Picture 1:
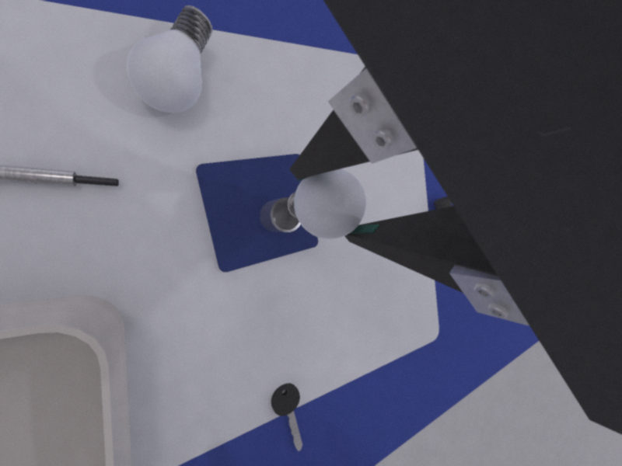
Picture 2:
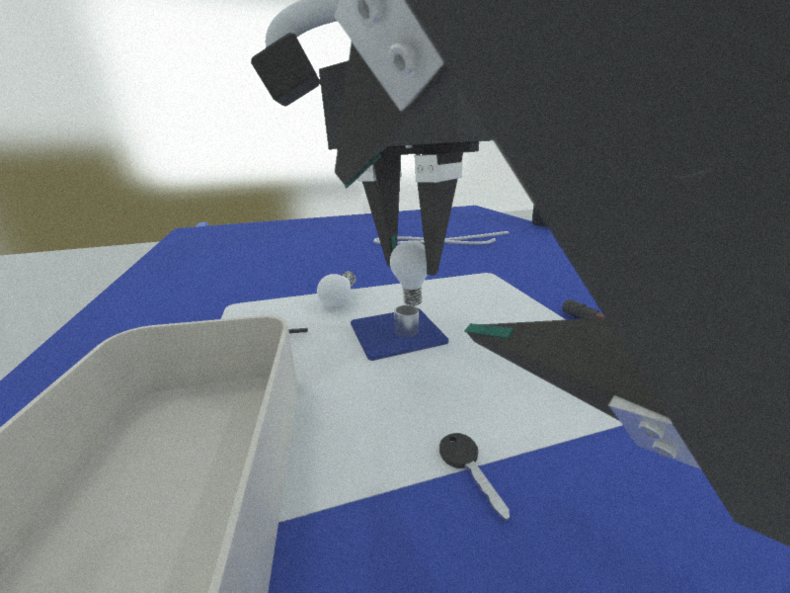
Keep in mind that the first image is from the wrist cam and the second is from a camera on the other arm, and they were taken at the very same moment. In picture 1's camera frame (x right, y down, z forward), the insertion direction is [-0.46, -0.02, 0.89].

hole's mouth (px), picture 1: (287, 214)
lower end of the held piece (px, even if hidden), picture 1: (300, 204)
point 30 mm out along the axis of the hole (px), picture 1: (310, 212)
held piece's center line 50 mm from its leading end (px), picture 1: (343, 202)
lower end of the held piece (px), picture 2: (412, 301)
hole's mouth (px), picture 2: (406, 310)
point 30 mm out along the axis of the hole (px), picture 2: (406, 277)
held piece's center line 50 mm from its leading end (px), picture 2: (410, 247)
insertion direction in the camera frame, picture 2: [0.01, 0.91, 0.41]
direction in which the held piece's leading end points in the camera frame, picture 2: [0.06, 0.88, 0.47]
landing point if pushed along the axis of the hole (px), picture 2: (412, 306)
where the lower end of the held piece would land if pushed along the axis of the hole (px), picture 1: (297, 205)

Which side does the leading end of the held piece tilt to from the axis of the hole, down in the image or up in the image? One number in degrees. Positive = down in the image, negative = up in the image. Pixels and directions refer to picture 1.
-3

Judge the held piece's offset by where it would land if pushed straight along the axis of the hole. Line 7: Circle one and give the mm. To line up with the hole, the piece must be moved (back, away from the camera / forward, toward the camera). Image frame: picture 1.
Forward, toward the camera, 8 mm

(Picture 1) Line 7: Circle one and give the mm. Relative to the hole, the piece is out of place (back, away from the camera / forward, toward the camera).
Back, away from the camera, 8 mm

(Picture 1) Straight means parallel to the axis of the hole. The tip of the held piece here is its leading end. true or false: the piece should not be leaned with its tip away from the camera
true

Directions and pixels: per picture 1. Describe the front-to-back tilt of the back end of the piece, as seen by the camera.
Leaning toward the camera

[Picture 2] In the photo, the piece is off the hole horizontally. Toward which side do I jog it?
The left side

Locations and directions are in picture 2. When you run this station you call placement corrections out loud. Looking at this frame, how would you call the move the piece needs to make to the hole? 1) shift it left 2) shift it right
1
